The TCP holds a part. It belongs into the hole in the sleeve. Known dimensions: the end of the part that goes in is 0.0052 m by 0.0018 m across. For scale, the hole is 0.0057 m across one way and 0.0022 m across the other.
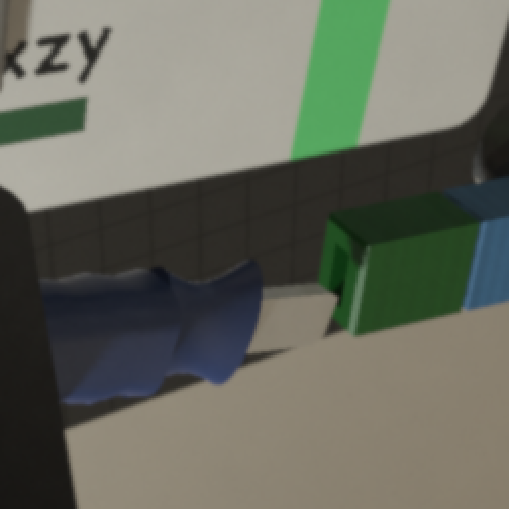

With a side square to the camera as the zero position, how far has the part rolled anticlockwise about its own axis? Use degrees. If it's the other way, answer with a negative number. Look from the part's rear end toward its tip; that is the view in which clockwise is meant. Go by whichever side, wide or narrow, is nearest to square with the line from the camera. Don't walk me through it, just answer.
-35
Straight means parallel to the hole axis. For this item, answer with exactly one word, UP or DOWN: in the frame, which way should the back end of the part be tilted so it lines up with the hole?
DOWN
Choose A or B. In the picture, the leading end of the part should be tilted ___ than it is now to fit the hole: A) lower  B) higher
B
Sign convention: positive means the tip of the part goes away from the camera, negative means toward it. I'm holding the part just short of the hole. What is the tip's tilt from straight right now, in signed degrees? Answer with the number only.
16
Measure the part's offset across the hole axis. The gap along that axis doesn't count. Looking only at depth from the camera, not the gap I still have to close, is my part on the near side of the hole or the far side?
It's on the near side.
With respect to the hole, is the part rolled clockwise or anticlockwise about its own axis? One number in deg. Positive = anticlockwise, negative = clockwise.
0
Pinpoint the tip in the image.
[325, 313]
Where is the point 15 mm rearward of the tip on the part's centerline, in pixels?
[197, 326]
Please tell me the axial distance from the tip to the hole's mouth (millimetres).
4
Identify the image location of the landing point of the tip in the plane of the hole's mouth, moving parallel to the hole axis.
[369, 303]
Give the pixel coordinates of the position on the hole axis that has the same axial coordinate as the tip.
[295, 284]
